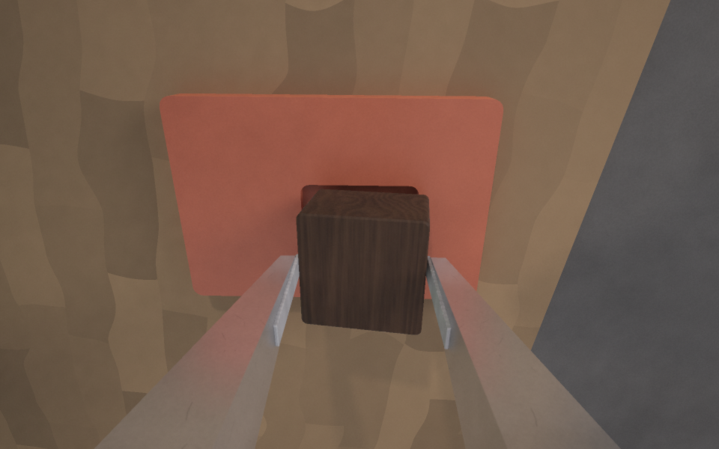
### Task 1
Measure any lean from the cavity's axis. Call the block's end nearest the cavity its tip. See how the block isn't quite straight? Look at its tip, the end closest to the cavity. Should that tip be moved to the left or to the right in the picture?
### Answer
Left
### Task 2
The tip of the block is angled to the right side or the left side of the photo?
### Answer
It is angled to the right side.
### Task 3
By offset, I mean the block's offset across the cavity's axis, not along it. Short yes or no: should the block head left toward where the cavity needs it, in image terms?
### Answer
Yes
